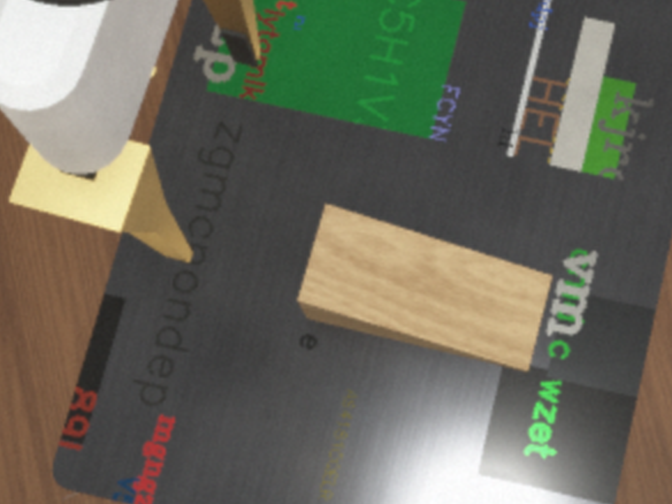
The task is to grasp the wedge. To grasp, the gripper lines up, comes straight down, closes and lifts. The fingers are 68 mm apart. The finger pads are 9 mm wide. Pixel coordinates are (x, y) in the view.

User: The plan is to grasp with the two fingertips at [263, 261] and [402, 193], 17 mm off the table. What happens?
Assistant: It slips out as the fingers close.
